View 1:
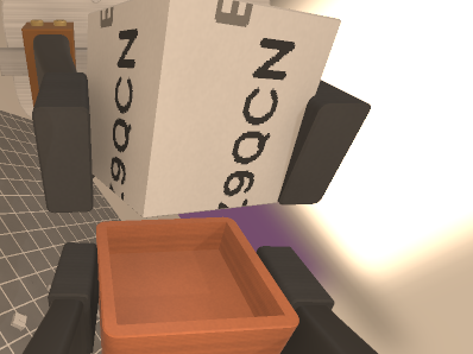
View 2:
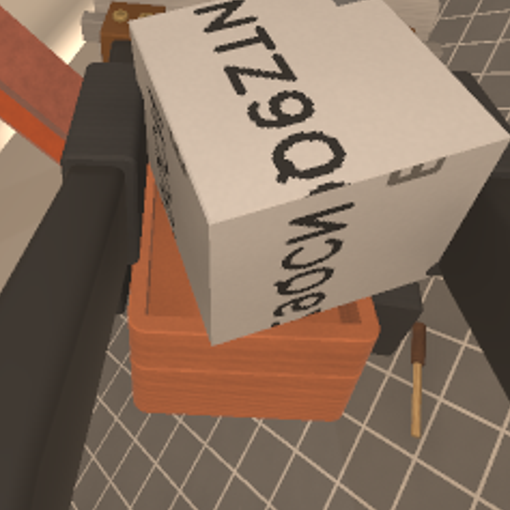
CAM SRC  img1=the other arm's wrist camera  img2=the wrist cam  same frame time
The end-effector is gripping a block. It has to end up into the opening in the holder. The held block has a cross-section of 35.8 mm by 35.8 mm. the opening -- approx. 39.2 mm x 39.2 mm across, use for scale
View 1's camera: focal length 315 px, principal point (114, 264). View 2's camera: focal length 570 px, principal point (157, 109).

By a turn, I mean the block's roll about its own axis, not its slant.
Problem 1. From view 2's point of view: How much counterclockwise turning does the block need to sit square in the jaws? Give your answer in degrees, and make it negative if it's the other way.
-18.2
